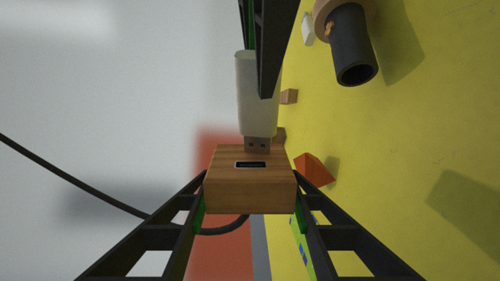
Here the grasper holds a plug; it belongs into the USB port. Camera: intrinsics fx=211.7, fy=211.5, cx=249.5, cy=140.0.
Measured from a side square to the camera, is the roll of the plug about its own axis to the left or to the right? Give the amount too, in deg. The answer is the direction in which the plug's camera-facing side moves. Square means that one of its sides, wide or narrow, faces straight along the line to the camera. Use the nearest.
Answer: left, 6°

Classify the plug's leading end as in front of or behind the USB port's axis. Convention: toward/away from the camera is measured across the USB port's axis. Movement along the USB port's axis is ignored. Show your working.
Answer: Tip at (257, 150), USB port at (250, 164)
Gap along the axis ≈ 1.2 mm
Pushed straight in, it lands at (257, 153)
Its miss has a component of 11.5 px away from the viewer
Scale that way ≈ 1.05 px/mm
Offset = 11.5 / 1.05 = 11.0 mm
So: behind

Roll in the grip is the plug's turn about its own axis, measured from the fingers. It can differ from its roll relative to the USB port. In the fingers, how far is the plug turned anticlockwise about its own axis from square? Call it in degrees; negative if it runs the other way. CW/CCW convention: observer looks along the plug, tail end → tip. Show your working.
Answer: Across its tip, its midline runs from (244, 149) to (270, 151)
Square in the fingers, that would run from (244, 152) to (269, 148)
So it's rolled about 20° clockwise
So: -20

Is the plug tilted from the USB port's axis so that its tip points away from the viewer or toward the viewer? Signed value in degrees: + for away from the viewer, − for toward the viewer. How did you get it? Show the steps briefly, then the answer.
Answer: If it were straight, the plug would be seen about 64° from end-on
It's seen about 46° from end-on
Its tail end leans 64 - 46 = 18° toward the viewer, so its tip points away from the viewer
So: +18

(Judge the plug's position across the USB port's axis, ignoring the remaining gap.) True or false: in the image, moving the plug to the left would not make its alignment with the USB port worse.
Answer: True

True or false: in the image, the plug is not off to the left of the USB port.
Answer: True

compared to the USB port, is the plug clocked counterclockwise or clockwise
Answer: clockwise

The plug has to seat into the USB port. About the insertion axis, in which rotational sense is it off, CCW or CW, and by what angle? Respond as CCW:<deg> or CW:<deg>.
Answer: CW:8

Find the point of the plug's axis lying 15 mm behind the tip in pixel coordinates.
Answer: (257, 125)

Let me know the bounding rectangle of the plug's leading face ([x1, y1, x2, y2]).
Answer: [244, 146, 270, 155]

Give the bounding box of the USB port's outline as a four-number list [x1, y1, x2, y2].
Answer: [235, 161, 266, 167]

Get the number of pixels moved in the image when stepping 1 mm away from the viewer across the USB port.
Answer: 1.2

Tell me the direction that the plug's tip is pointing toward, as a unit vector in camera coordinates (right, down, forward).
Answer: [0.01, 0.75, 0.66]
